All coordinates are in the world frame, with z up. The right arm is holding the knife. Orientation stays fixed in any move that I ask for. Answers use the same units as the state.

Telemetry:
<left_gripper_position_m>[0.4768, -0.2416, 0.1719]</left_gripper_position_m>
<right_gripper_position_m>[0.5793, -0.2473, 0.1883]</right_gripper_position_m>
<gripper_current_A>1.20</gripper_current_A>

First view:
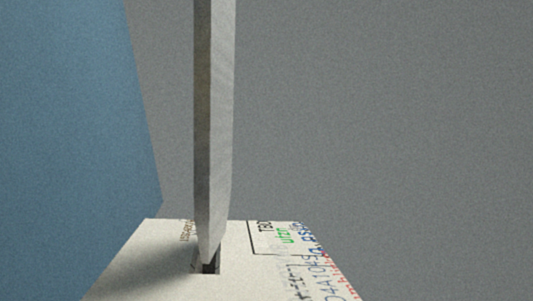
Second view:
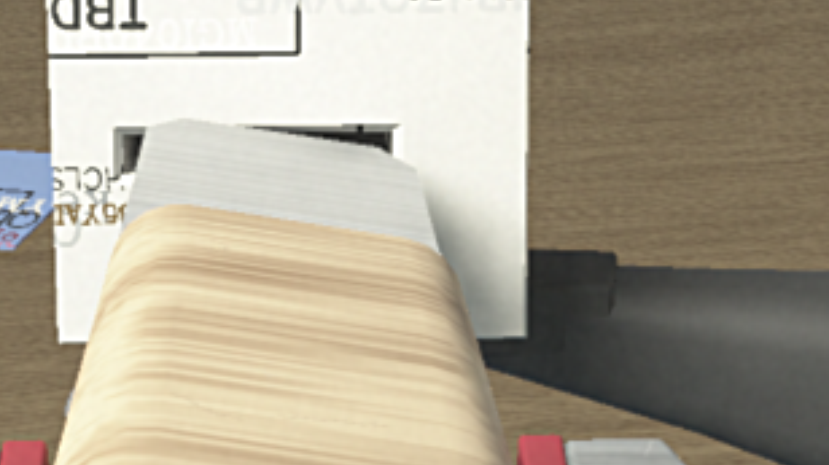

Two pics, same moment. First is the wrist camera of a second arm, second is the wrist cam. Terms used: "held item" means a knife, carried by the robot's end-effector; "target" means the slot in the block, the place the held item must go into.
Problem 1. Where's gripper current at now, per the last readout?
1.20 A
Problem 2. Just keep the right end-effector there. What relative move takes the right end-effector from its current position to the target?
[0.0000, 0.0000, 0.0000]
